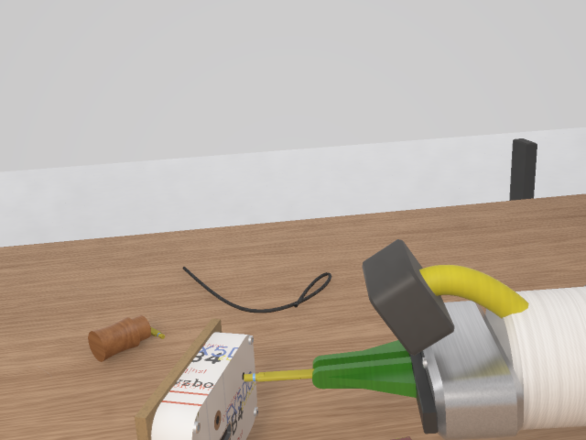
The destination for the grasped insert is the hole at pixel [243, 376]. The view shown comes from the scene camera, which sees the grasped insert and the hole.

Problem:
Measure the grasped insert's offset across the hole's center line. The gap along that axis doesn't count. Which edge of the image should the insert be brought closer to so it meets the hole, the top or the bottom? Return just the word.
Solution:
top
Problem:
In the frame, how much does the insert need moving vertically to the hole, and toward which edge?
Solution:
1.0 mm, toward the top edge
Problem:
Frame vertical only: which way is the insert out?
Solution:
Toward the bottom
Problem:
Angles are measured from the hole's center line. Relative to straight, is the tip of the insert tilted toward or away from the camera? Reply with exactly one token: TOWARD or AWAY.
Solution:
TOWARD
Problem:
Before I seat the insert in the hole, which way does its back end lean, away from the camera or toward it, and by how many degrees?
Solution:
Away from the camera, by 7 degrees.
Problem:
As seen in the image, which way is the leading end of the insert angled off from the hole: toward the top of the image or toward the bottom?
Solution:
bottom
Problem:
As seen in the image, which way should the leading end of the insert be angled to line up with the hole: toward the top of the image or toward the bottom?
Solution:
top
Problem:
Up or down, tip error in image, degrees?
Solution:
Down 8°
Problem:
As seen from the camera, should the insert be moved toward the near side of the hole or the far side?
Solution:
far
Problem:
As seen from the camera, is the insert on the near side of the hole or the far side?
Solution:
near
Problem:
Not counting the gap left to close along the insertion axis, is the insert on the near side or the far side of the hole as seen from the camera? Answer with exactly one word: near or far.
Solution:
near
